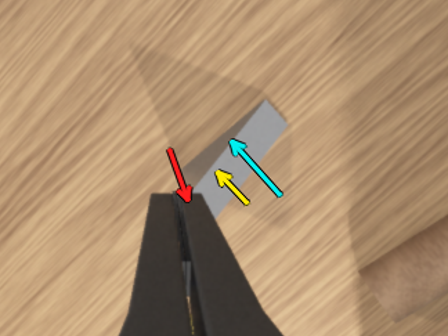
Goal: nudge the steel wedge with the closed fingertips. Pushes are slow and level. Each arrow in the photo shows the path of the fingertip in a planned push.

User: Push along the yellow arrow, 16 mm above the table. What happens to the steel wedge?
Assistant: It slides, and turns clockwise by about 25° (seen from above).
